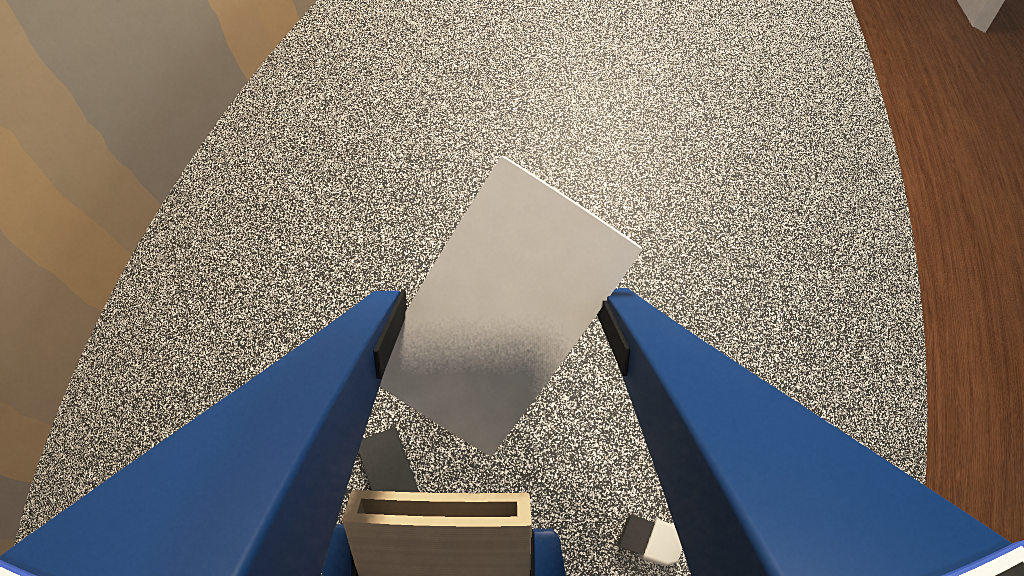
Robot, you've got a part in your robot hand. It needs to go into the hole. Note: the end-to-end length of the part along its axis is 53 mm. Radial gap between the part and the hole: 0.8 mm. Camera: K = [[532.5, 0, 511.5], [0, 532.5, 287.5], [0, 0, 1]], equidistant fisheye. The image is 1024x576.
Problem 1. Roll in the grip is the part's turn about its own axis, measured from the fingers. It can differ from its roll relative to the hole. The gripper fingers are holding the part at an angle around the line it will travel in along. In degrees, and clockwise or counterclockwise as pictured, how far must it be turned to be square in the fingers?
9 degrees, counterclockwise

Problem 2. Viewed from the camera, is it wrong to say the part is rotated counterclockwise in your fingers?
Yes

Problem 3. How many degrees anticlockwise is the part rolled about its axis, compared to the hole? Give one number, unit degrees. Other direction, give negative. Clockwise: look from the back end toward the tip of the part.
-10

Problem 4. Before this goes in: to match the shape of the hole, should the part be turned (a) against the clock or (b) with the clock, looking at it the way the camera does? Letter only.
a

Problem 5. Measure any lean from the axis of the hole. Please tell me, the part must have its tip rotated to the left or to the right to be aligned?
To the right.

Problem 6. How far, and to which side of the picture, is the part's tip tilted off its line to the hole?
33° to the left

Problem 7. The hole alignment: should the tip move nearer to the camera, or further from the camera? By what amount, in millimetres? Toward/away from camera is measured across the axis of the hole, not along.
nearer, 15 mm

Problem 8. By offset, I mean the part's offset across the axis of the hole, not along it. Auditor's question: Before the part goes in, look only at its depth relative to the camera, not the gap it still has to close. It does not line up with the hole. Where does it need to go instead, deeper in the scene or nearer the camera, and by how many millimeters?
Nearer the camera, 15 mm
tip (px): (430, 416)
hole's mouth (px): (436, 508)
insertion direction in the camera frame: [0.00, 0.94, 0.35]
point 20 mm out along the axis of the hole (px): (428, 429)
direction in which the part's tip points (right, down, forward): [-0.54, 0.81, 0.24]
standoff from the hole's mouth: 13 mm
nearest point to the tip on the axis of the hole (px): (431, 459)
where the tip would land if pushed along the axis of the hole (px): (434, 464)
